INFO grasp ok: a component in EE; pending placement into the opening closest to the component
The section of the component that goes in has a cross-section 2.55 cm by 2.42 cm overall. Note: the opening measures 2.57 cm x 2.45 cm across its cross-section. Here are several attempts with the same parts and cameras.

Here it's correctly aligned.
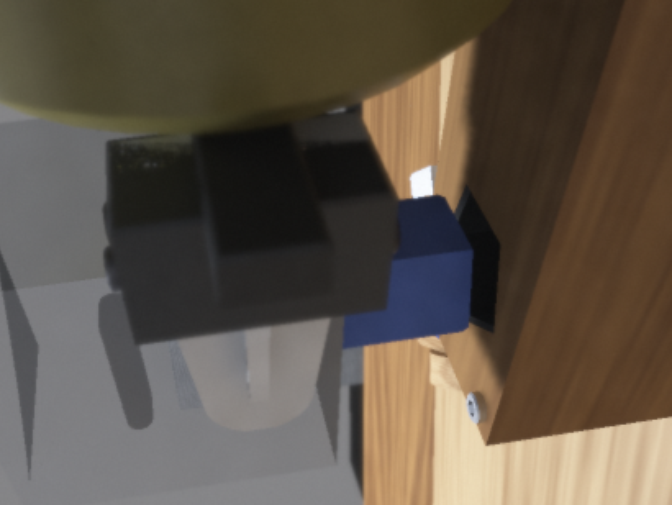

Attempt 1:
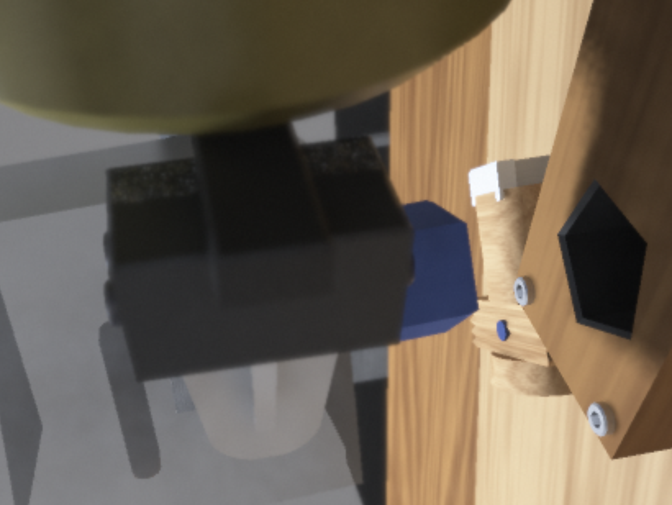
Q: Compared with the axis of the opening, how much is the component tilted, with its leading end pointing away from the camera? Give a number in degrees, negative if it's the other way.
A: 1
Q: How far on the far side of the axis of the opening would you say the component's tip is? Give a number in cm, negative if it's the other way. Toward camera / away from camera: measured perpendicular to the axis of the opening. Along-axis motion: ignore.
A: 1.10
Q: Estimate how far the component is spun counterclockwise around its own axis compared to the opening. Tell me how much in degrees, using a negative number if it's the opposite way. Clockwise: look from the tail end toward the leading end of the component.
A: 22
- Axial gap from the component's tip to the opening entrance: 2.21 cm

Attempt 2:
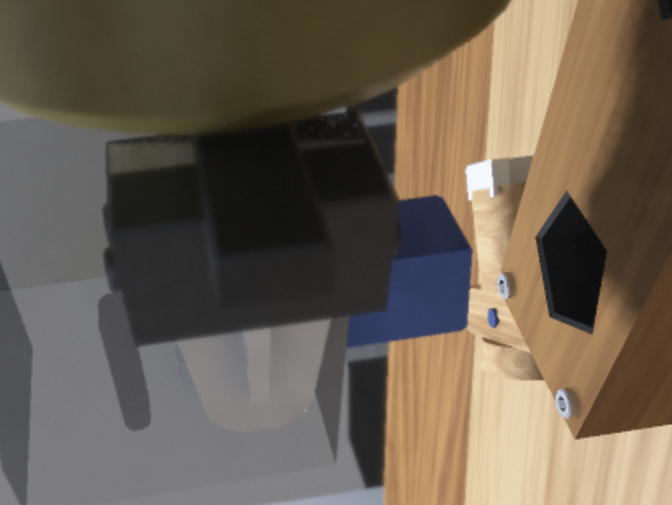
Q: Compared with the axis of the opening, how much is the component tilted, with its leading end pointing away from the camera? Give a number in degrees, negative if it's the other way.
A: 2
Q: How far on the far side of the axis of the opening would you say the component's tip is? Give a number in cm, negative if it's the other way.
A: -0.34
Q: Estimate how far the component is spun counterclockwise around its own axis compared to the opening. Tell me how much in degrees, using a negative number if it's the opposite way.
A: 2
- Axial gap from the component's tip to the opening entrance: 2.48 cm

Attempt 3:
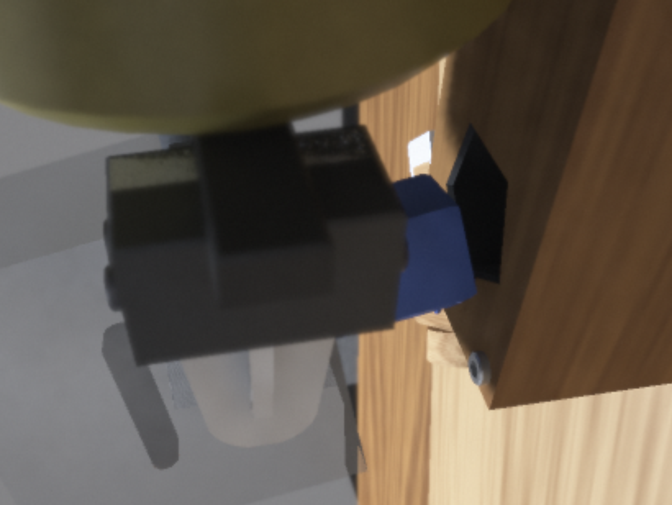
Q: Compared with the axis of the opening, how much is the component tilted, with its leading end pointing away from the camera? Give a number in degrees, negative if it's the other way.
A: -5
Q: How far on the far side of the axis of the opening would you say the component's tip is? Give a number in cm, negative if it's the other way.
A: 0.49
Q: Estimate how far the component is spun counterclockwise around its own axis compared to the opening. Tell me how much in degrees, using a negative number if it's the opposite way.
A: 15
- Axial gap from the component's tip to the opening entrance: 0.31 cm

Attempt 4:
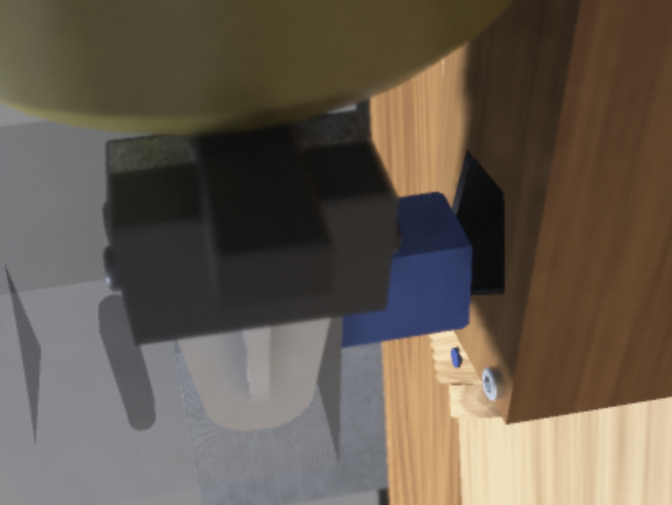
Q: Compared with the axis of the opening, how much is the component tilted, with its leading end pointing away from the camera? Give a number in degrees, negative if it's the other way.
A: 0
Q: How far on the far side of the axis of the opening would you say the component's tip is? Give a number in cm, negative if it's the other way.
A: 0.32
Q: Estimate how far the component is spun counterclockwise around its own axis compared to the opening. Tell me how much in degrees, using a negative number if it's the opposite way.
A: -9
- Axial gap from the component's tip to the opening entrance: 0.47 cm

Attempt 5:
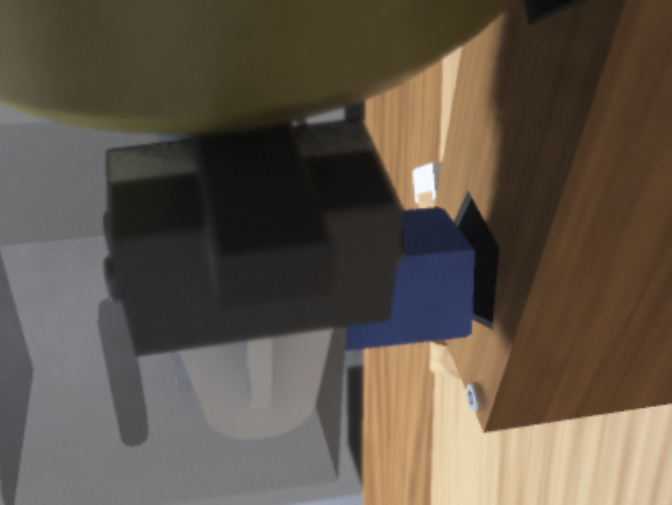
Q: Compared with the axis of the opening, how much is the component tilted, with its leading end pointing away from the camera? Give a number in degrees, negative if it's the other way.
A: 2
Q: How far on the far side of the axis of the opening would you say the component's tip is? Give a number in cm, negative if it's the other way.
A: -1.00
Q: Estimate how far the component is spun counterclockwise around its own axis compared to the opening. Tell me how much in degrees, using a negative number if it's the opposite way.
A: 11
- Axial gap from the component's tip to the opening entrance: 0.79 cm

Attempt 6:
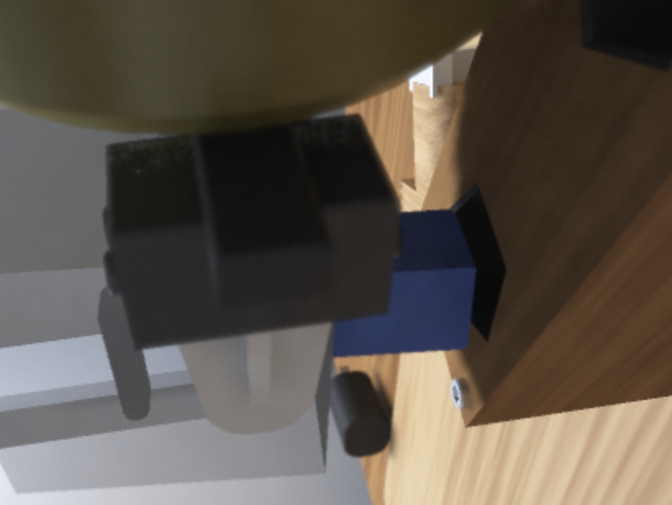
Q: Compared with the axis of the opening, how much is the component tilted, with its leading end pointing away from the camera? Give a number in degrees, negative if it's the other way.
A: -3
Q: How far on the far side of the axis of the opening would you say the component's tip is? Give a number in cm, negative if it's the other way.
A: 0.45
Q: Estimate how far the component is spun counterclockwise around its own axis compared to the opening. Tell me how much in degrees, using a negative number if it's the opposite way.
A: 18
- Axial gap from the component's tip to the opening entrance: 0.20 cm

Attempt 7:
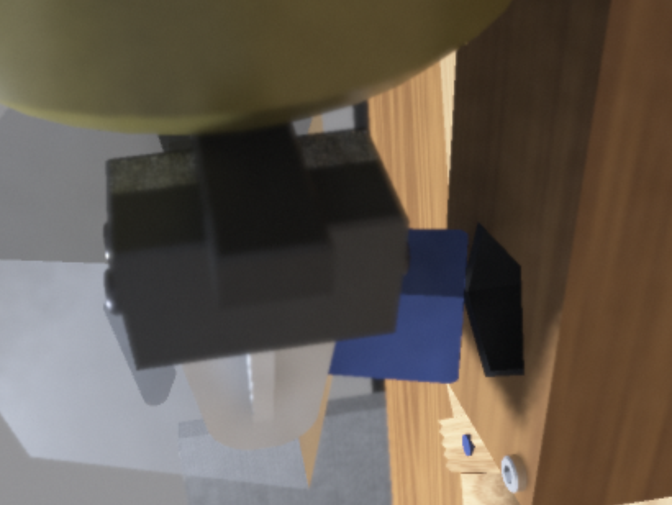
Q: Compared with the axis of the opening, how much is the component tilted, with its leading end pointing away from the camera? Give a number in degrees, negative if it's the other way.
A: -19
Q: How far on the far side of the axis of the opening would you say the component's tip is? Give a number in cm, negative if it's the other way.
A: -0.01
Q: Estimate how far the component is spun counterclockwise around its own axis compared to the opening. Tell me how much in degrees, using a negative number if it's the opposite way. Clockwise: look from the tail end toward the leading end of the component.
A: -15
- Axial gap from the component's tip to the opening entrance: 0.50 cm
